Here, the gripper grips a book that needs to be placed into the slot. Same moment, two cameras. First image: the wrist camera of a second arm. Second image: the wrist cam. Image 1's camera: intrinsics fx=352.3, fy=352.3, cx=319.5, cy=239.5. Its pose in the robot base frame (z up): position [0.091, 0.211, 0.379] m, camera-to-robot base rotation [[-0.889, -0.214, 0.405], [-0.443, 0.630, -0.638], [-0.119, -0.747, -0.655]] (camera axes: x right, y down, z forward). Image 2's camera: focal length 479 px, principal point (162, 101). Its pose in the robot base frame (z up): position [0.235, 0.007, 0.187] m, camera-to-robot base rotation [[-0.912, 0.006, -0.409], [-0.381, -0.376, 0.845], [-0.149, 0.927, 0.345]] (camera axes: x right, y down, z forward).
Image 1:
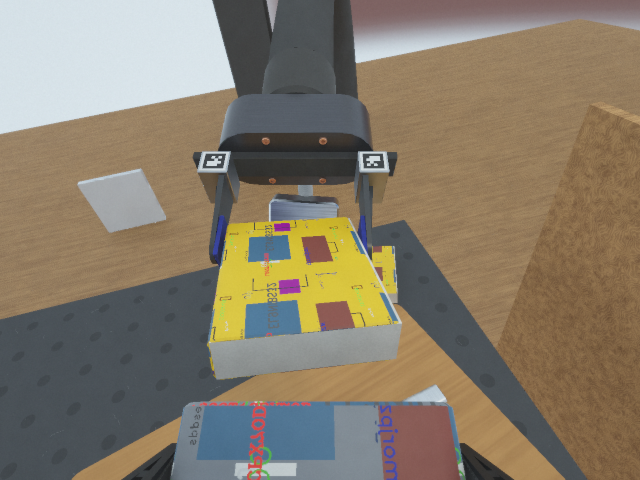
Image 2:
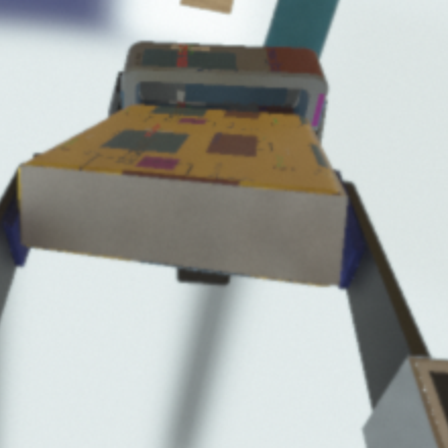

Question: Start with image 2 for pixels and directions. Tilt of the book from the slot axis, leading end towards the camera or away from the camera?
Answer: Away

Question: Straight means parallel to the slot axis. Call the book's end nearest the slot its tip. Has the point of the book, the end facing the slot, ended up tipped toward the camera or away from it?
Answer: Away from it

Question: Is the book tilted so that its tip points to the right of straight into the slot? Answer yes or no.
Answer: yes

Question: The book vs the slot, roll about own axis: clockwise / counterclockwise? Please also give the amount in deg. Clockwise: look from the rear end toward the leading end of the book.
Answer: Counterclockwise, 3 degrees

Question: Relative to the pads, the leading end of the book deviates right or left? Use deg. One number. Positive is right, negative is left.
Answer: 9
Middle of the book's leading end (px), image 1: (307, 351)
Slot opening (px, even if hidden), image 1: (316, 407)
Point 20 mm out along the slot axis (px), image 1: (317, 349)
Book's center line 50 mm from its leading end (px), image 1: (295, 274)
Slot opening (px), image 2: (220, 106)
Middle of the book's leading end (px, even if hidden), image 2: (212, 135)
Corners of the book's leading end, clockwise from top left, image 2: (127, 105), (306, 117), (302, 167), (126, 152)
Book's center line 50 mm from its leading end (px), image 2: (194, 171)
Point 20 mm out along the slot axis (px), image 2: (221, 137)
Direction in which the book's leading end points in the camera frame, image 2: [0.21, -0.14, 0.97]
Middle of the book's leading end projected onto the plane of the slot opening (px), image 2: (212, 106)
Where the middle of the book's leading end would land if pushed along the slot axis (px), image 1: (306, 407)

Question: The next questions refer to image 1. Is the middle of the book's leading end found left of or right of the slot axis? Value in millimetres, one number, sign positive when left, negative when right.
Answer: 3.4

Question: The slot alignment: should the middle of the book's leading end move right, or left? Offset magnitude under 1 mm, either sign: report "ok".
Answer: Right
